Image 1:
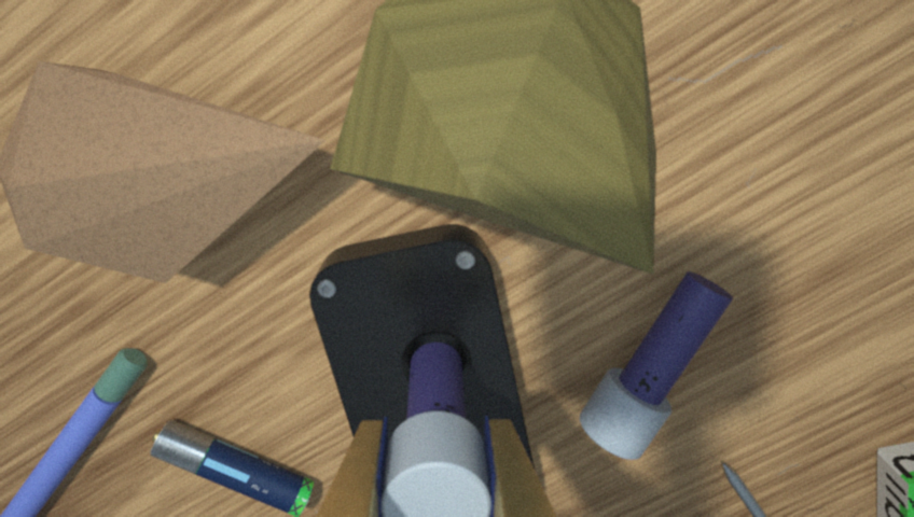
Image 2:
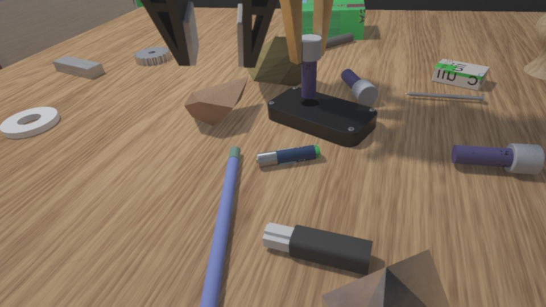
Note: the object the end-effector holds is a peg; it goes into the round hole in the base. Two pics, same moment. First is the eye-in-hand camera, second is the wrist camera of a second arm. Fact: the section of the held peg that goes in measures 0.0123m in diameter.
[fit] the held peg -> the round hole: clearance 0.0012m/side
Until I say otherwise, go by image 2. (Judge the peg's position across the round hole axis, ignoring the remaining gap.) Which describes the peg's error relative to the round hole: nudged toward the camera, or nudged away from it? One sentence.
It's nudged away from the camera.
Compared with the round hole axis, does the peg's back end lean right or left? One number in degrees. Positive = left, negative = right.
-1.2
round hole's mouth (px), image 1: [436, 362]
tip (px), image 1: [436, 365]
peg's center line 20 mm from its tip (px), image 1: [436, 413]
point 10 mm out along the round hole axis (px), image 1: [435, 384]
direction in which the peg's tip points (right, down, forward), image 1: [-0.03, -0.35, 0.94]
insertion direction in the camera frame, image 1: [-0.01, -0.34, 0.94]
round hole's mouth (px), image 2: [310, 101]
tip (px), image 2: [308, 95]
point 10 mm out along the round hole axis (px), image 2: [310, 90]
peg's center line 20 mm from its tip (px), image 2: [309, 73]
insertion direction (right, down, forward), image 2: [0.07, 0.81, 0.59]
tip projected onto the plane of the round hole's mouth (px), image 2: [308, 100]
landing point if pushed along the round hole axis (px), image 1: [436, 355]
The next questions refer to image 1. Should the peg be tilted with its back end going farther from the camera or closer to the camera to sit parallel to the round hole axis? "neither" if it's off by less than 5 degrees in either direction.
neither
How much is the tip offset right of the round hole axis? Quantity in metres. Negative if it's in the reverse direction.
-0.0001
